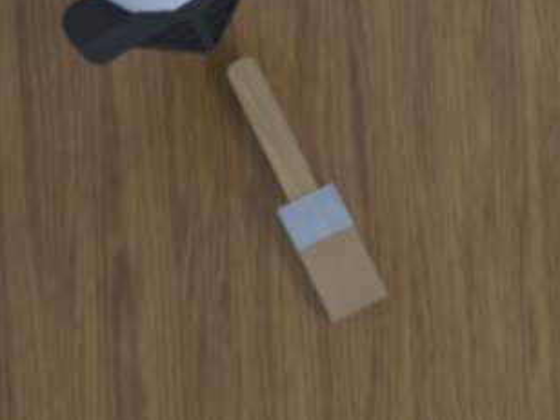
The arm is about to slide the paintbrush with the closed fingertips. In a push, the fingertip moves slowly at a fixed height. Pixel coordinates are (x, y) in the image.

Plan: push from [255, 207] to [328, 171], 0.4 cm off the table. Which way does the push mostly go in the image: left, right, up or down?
right

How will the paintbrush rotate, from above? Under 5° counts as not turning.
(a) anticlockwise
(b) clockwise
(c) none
b
